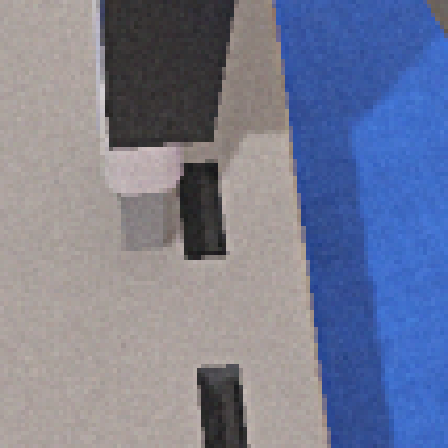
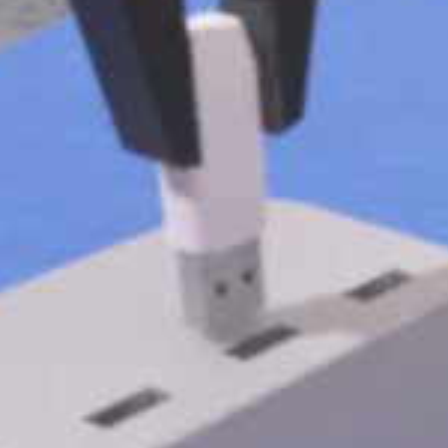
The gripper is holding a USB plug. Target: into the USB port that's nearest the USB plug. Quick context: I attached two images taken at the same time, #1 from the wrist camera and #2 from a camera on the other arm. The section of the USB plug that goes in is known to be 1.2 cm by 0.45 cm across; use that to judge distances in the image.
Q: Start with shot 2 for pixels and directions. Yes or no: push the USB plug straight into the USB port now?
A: No. Move the USB plug 5 mm right and 5 mm closer to the camera. Then push it straight in.
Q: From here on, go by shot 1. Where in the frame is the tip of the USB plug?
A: [140, 203]
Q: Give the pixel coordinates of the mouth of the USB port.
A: [201, 210]
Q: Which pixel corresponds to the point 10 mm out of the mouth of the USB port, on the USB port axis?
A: [203, 155]
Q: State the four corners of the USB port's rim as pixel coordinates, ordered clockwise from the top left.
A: [175, 164], [217, 161], [227, 256], [185, 259]
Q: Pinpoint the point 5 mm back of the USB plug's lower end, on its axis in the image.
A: [139, 176]
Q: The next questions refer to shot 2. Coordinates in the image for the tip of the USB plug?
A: [225, 315]
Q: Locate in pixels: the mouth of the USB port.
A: [262, 342]
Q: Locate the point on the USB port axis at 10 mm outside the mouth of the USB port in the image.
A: [257, 277]
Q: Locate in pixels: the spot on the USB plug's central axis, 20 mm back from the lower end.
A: [213, 183]
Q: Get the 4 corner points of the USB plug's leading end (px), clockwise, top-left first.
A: [183, 325], [243, 298], [267, 306], [207, 334]
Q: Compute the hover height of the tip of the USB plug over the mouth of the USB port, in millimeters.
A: 2
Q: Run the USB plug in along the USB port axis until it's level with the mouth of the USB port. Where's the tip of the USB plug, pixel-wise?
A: [227, 329]
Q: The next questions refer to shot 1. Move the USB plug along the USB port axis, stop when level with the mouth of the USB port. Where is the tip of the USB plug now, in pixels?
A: [140, 214]
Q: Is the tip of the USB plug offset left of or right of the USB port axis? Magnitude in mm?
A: 7 mm left
